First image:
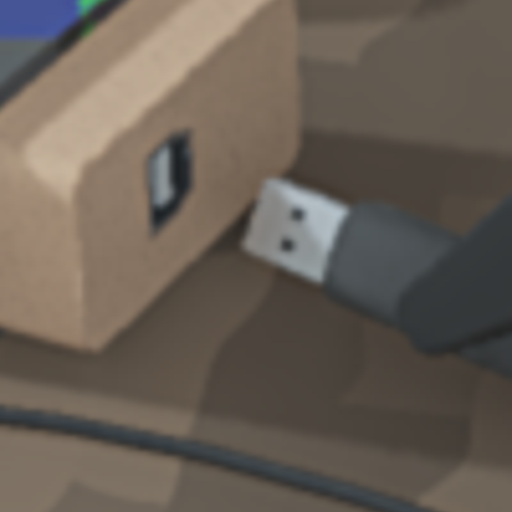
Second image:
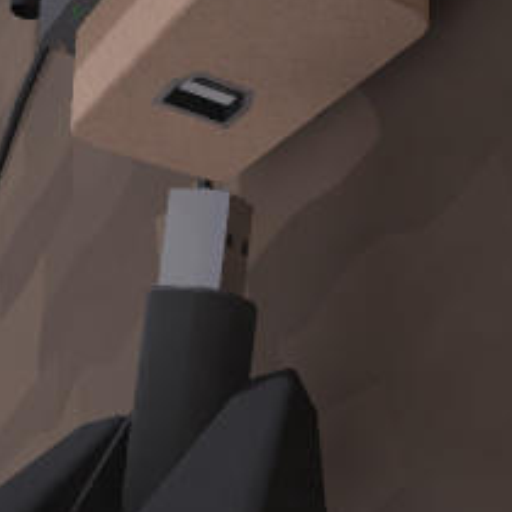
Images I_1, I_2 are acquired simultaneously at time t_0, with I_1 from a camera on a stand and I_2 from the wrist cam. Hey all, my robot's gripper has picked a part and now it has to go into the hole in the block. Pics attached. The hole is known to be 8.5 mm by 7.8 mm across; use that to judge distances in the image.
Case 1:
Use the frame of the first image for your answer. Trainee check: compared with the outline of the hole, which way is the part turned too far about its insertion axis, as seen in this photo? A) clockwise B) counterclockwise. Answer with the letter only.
A

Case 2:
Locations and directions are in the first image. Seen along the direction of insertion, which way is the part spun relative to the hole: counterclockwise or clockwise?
It's spun clockwise.

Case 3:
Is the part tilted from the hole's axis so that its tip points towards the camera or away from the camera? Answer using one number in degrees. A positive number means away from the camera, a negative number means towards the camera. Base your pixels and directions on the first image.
9

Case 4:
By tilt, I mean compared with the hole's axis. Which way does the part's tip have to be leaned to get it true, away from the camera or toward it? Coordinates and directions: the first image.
Toward

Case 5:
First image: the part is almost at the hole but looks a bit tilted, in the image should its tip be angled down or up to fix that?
its tip should be angled down.

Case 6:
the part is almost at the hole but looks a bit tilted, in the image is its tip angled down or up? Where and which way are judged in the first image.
its tip is angled up.

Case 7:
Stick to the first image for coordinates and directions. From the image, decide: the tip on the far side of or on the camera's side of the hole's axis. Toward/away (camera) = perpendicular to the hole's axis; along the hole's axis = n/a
far side

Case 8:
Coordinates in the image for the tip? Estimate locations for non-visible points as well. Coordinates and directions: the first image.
[272, 215]

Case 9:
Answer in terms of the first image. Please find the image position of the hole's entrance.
[170, 178]

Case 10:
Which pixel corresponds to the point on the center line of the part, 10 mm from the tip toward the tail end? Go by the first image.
[343, 245]

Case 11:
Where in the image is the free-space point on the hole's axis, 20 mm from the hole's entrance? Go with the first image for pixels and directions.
[331, 220]

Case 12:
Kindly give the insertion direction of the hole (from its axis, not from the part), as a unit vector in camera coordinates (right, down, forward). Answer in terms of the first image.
[-0.89, -0.29, 0.36]

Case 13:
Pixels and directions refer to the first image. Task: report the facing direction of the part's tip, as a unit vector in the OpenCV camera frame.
[-0.78, -0.40, 0.49]

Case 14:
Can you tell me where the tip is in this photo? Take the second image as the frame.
[215, 197]

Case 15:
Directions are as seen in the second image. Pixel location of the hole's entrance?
[207, 98]

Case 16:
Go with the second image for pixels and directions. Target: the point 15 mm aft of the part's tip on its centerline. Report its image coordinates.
[201, 321]

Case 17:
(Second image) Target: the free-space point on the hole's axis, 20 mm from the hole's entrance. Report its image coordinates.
[203, 252]

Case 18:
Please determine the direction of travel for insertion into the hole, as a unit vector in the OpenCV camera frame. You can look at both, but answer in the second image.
[-0.03, -0.97, 0.25]

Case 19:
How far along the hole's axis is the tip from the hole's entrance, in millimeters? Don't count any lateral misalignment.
13 mm

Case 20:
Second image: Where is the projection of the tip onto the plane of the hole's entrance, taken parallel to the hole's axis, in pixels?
[217, 102]

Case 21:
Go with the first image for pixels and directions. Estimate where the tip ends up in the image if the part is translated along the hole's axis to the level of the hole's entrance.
[171, 188]

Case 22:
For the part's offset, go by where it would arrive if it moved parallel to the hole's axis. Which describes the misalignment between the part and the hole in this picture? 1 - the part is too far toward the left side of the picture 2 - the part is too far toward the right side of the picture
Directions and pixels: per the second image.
2

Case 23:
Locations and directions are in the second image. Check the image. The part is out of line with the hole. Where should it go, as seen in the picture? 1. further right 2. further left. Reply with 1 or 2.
2
